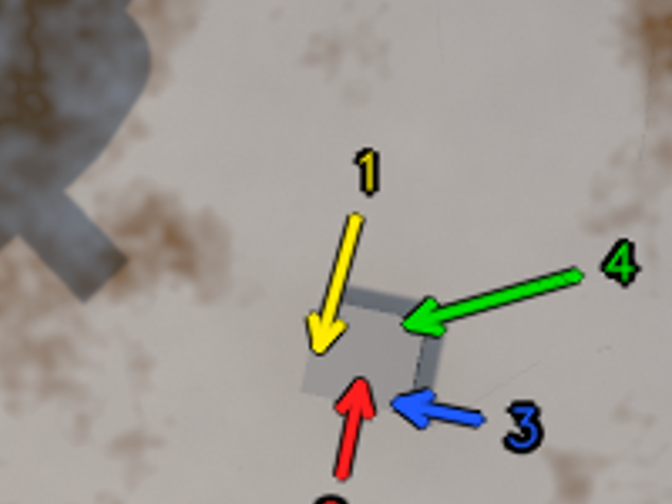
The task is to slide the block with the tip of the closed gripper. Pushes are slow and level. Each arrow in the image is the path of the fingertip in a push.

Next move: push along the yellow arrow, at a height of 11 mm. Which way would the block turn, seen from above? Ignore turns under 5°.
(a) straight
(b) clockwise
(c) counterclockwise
c
